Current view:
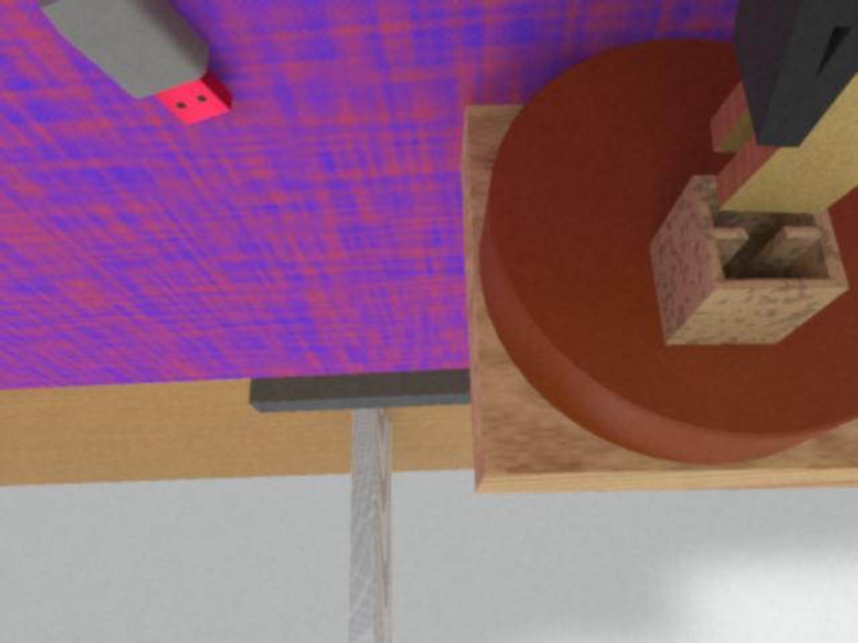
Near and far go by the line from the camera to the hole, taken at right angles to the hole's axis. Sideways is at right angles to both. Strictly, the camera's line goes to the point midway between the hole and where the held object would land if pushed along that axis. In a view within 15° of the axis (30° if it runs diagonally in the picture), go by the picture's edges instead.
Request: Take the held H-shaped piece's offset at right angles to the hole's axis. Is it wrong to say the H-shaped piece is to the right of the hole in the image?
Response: Yes
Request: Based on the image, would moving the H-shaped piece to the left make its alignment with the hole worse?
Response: Yes
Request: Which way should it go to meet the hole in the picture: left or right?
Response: Right
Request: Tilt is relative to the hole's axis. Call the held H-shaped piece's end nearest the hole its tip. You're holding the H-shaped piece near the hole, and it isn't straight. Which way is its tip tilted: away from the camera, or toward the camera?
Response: away
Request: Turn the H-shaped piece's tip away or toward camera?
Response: toward
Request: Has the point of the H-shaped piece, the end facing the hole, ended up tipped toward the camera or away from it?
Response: Away from it
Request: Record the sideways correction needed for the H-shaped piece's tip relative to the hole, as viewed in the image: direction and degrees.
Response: Right, 5°
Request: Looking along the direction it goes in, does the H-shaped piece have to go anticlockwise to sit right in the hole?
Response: Yes
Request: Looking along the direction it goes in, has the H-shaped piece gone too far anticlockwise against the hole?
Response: No
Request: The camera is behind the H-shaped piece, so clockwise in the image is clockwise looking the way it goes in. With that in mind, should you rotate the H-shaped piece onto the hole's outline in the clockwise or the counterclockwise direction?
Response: Rotate it in the counterclockwise direction.
